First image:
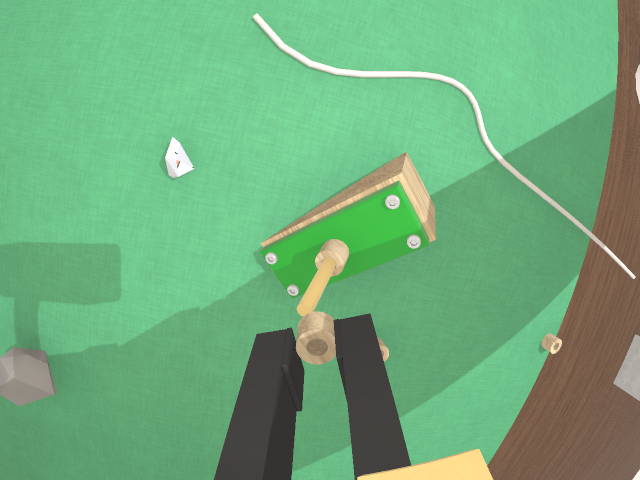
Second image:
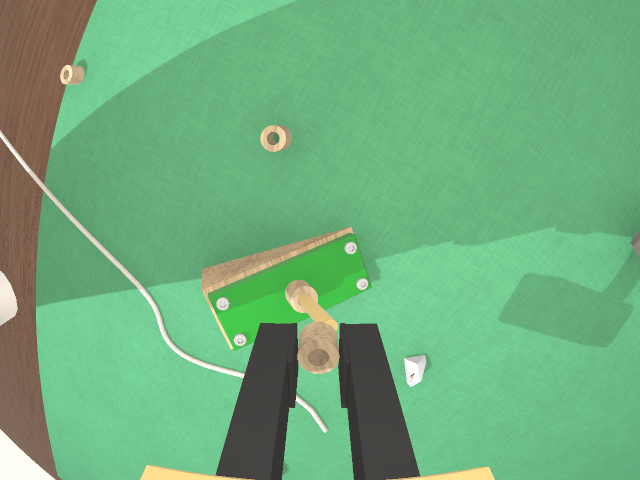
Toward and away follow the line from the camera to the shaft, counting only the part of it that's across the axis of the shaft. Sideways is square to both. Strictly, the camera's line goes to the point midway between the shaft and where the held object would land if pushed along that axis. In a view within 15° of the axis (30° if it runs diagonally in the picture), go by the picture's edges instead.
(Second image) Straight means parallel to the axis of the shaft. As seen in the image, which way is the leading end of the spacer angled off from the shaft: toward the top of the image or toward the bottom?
top
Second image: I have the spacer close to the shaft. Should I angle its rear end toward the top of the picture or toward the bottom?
Top
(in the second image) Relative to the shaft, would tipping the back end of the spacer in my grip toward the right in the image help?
Yes
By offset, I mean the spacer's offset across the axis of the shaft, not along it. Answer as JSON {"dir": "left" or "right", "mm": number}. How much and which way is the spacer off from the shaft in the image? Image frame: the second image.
{"dir": "left", "mm": 8.0}
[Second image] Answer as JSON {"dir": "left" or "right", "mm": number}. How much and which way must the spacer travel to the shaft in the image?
{"dir": "right", "mm": 8.0}
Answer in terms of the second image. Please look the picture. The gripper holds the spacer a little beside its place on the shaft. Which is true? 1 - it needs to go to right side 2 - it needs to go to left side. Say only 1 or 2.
1
